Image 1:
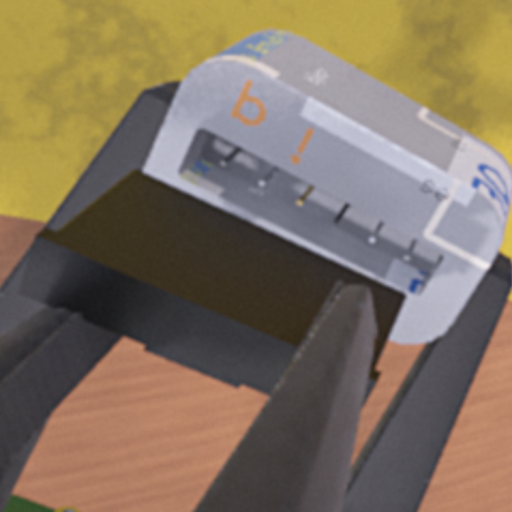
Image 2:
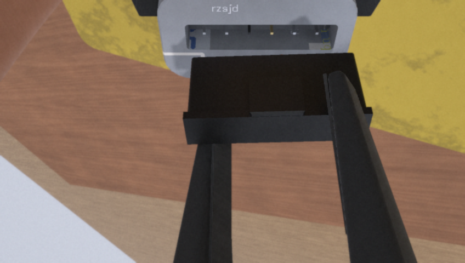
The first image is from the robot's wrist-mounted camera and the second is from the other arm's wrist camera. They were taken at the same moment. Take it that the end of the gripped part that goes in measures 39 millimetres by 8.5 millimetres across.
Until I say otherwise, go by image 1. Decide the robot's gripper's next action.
Swing the gripped part's tail end 2° right and 4° up in the image, pivoting on its leading end. Twist it 2° clockwise, as seen from its tail end. Move the gripped part 3 mm right. Then guide it straight in.

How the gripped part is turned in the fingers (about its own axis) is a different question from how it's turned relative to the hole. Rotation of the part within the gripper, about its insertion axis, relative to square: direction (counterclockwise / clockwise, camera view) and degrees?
clockwise, 31°

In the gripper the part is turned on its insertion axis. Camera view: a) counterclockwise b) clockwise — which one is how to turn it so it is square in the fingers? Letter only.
a
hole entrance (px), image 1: (314, 216)
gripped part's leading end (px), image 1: (267, 255)
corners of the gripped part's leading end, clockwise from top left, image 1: (133, 165), (409, 293), (386, 334), (117, 214)
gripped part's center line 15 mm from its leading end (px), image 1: (222, 315)
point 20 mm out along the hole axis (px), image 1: (269, 277)
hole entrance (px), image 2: (260, 37)
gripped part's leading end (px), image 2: (272, 67)
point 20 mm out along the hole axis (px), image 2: (263, 96)
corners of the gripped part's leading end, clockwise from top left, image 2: (191, 56), (354, 51), (349, 77), (194, 81)
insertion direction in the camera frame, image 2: [0.00, -0.82, 0.57]
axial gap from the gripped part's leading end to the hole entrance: 12 mm
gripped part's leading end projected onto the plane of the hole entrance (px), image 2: (269, 32)
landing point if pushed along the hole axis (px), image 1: (295, 219)

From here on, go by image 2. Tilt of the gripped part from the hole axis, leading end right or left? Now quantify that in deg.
0°

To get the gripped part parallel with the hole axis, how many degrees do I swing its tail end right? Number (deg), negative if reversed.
0
